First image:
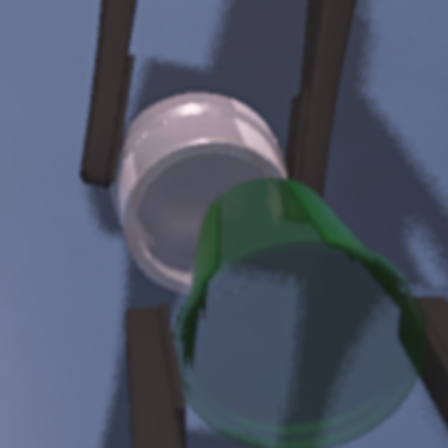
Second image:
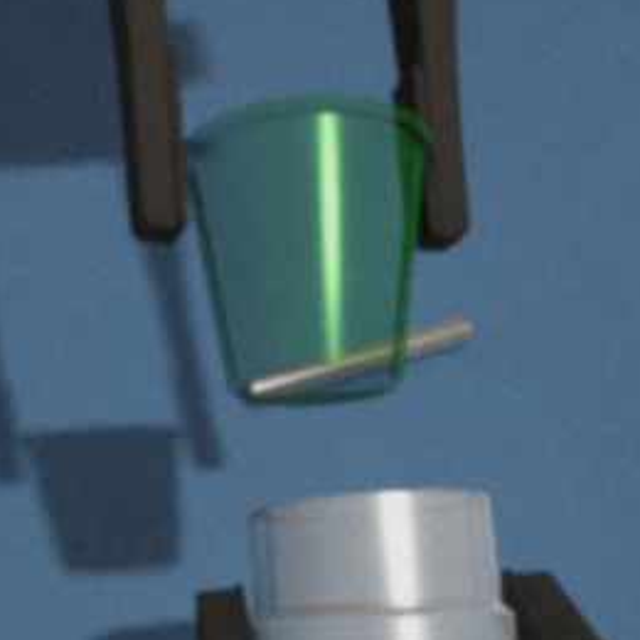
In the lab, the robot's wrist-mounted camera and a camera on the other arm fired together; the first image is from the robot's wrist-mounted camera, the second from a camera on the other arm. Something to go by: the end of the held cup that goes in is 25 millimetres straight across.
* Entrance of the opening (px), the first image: (209, 220)
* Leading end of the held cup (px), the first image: (266, 239)
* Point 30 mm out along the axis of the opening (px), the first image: (232, 297)
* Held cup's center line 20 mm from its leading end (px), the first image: (283, 298)
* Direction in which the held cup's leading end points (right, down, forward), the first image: [0.00, -0.38, 0.92]
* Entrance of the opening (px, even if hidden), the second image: (365, 506)
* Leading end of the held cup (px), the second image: (315, 385)
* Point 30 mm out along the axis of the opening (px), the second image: (347, 308)
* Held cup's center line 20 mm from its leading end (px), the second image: (307, 254)
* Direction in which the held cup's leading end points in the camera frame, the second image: [0.02, 0.97, -0.24]
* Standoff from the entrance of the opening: 17.0 mm
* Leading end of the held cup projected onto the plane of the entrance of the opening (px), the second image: (325, 503)
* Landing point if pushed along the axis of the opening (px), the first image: (250, 200)
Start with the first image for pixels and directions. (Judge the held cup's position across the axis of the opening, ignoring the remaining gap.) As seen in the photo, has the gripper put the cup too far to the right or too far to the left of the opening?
It has put it too far to the right.
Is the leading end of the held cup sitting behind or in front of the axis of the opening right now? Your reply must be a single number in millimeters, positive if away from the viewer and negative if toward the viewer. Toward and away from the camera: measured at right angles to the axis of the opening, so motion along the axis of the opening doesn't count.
-1.5
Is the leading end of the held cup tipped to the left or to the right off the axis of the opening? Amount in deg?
3° right
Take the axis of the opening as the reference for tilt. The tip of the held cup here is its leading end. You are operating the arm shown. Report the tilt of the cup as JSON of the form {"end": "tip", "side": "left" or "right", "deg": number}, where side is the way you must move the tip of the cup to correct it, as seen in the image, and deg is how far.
{"end": "tip", "side": "left", "deg": 3}
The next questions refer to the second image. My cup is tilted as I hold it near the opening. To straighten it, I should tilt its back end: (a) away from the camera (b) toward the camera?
b
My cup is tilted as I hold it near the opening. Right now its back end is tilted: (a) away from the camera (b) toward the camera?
a
